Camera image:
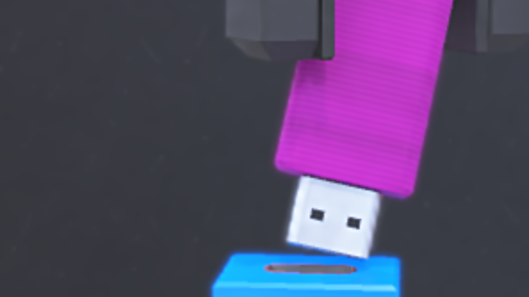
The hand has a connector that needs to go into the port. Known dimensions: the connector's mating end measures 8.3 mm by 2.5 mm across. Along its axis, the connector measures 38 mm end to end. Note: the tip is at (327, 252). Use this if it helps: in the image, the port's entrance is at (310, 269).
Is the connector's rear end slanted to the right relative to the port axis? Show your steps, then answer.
Tip at (327, 252)
20 mm back along its center line: (369, 57)
If it were straight, that would be at (327, 49)
The difference has a component of 43.2 px to the right
At about 10.15 px/mm, that's 43.2 / 10.15 = 4.3 mm
Its rear end leans asin(4.3 / 20) = 12° that way, so its tip points to the left
=> Yes
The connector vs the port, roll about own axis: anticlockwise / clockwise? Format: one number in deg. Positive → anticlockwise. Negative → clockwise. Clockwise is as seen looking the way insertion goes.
7
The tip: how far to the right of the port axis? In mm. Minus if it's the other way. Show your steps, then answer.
Tip at (327, 252), port at (310, 269)
Gap along the axis ≈ 1.7 mm
Pushed straight in, it lands at (327, 269)
Its miss has a component of 16.9 px to the right
Scale that way ≈ 10.15 px/mm
Offset = 16.9 / 10.15 = 1.7 mm
=> 1.7
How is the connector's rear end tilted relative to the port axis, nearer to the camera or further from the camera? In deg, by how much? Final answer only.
16° further
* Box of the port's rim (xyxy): [267, 265, 353, 273]
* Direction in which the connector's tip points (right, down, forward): [-0.21, 0.97, -0.15]
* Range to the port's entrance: 12.2 cm
